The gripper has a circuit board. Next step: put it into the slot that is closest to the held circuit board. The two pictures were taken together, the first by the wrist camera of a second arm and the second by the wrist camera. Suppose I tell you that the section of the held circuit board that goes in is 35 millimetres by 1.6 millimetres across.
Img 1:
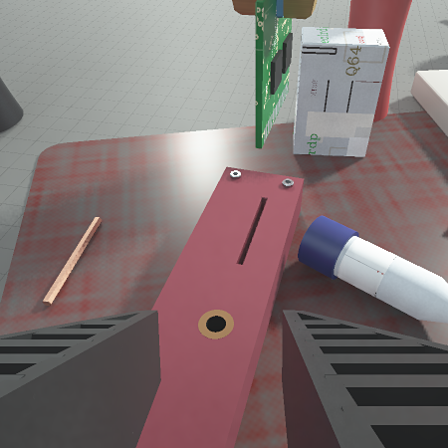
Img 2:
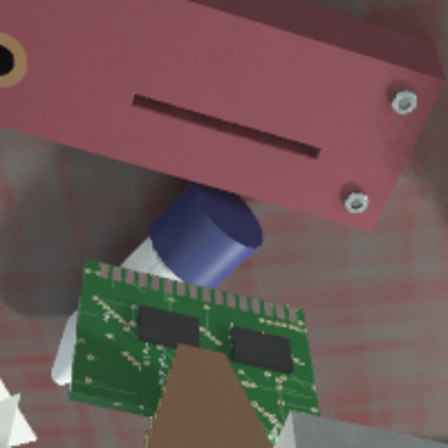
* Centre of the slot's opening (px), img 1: (252, 228)
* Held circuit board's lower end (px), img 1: (273, 117)
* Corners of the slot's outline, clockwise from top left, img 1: (261, 197), (267, 198), (242, 264), (236, 262)
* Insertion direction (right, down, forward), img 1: [-0.02, 0.68, 0.73]
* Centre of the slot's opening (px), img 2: (226, 127)
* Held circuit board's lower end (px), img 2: (195, 288)
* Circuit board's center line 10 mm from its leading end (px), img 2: (196, 327)
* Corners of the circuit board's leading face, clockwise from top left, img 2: (85, 258), (303, 309), (299, 316), (83, 266)
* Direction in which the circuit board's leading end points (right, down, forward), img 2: [0.01, -0.66, 0.75]
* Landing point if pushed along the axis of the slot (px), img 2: (203, 152)
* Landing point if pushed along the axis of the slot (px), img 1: (268, 235)
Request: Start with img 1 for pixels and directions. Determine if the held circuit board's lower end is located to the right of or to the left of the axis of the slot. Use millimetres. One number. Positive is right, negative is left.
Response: 5.5
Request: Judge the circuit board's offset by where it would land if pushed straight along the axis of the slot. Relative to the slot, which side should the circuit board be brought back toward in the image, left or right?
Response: Left
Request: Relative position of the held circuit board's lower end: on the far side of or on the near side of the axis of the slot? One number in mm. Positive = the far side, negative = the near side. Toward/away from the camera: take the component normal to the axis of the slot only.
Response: -3.7
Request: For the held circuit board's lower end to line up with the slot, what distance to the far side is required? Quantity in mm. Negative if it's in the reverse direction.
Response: 3.7
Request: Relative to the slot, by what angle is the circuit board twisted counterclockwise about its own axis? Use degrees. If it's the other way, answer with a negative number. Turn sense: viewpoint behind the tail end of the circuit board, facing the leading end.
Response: 1
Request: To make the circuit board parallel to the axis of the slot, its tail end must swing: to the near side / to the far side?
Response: Near side
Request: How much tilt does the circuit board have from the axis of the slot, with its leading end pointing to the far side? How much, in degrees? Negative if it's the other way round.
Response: -3
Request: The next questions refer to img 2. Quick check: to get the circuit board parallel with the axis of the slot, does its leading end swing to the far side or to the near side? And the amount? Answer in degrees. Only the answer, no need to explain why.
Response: 0 degrees
